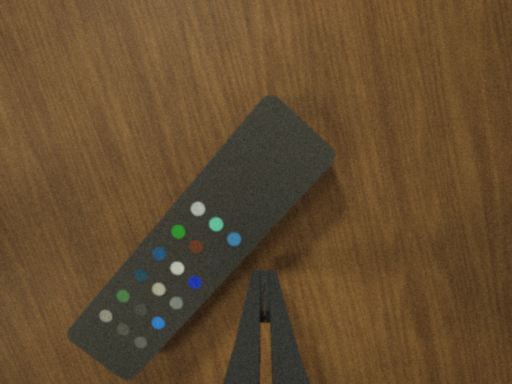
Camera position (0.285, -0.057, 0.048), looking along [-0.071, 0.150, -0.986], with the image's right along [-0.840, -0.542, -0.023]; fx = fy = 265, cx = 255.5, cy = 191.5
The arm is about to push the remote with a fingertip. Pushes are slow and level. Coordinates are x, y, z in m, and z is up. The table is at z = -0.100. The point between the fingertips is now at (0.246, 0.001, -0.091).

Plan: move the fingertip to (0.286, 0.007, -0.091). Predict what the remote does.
It slides along with almost no turn.

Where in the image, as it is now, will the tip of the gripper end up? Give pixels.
(197, 246)

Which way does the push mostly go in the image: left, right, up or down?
left

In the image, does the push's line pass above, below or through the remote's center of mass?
Through it

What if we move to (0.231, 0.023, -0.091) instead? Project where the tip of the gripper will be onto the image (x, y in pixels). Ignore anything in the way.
(264, 318)
